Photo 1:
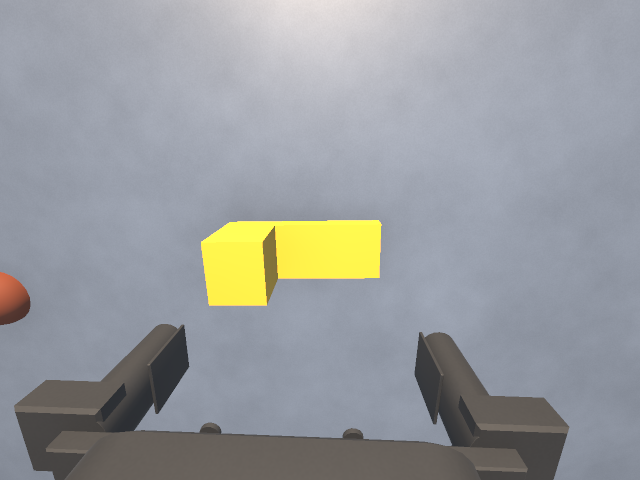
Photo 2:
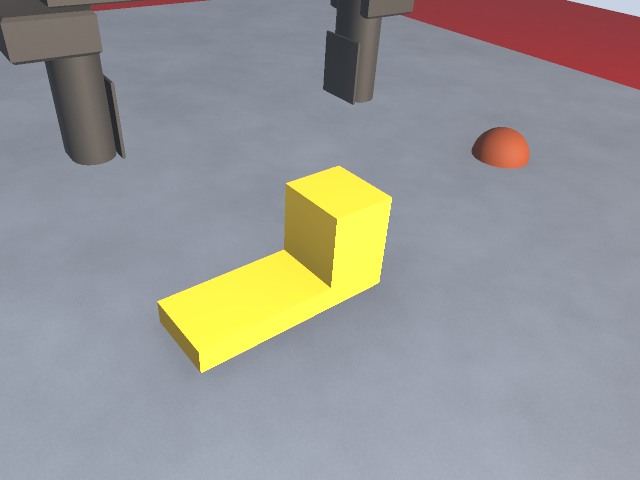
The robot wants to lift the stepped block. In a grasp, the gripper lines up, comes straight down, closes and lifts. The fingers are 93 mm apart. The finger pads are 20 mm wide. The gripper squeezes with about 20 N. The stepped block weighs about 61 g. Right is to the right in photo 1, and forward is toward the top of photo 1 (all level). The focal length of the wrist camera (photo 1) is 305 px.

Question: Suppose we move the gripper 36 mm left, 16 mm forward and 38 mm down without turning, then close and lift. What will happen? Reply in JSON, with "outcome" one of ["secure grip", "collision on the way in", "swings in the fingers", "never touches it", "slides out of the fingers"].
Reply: {"outcome": "secure grip"}
